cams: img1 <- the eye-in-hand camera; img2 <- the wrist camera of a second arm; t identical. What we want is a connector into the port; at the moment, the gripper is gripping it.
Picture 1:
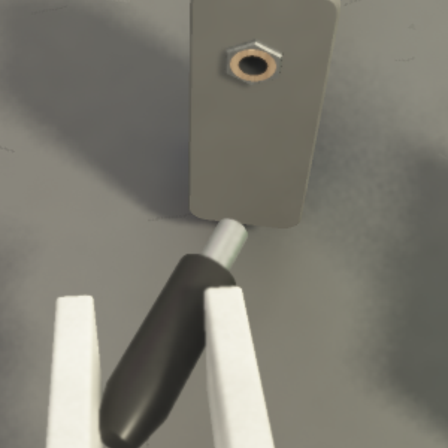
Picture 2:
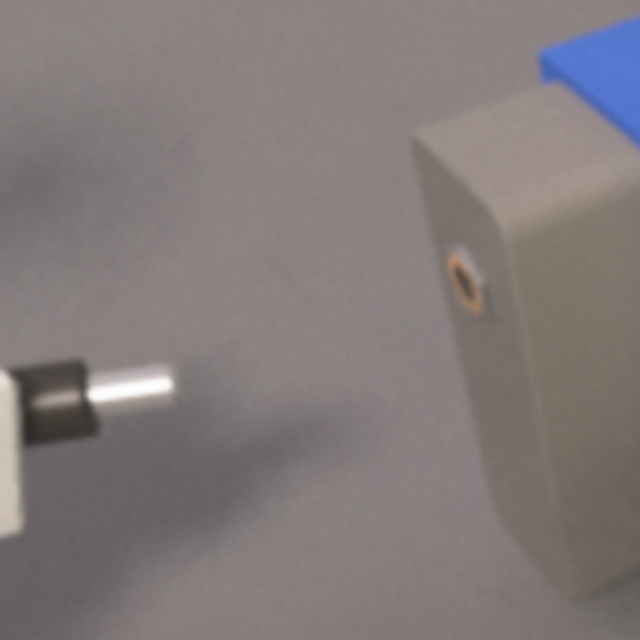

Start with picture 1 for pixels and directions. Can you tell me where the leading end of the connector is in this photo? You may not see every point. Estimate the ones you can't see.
x=234, y=226

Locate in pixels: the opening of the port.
x=253, y=65

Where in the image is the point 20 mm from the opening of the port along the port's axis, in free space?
x=244, y=142

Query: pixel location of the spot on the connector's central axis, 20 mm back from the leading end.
x=183, y=317

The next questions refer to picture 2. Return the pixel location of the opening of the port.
x=464, y=284

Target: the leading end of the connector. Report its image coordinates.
x=179, y=384

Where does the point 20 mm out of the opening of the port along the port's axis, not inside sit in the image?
x=332, y=338

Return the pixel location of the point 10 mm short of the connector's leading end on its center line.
x=96, y=396

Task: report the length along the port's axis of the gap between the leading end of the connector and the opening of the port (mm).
40.5

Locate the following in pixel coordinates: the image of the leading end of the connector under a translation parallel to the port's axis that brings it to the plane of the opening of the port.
x=461, y=270

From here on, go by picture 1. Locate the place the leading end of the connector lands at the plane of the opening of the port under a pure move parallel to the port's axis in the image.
x=253, y=57

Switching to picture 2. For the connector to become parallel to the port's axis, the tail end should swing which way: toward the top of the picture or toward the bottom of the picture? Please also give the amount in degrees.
14° down

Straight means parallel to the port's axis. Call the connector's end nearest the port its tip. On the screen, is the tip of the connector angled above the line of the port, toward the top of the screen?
No

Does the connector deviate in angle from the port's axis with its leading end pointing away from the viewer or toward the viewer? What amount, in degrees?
13° toward

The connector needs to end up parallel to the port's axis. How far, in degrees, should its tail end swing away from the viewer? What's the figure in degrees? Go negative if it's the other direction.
-13

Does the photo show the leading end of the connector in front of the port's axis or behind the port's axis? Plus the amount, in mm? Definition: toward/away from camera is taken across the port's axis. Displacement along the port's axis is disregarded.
1.4 mm in front

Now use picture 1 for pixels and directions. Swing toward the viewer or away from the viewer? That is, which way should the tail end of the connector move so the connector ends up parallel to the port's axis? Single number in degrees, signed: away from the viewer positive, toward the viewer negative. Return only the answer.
3
